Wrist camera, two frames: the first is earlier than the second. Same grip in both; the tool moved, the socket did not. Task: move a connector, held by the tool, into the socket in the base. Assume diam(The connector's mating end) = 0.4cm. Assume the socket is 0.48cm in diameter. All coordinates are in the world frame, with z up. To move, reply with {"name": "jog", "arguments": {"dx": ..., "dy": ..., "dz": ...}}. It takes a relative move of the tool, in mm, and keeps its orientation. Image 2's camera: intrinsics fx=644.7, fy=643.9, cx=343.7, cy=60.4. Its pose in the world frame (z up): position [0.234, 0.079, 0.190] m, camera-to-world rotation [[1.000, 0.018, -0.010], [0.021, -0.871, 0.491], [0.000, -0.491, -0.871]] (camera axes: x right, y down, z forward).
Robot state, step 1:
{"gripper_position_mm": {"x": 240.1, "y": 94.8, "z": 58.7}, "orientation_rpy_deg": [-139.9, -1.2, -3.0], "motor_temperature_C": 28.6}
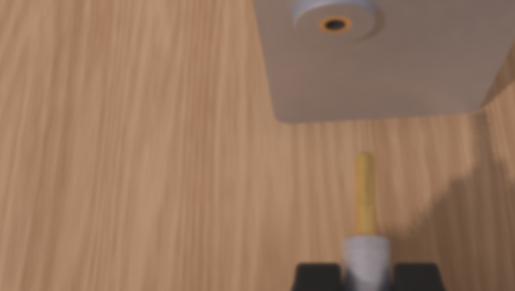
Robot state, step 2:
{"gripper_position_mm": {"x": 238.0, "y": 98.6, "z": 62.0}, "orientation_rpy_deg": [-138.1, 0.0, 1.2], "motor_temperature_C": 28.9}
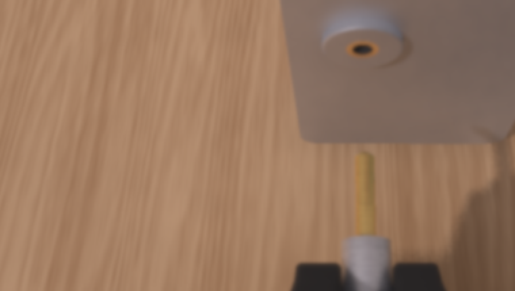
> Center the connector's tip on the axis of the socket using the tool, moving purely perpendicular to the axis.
{"name": "jog", "arguments": {"dx": -0.2, "dy": 0.0, "dz": 0.1}}
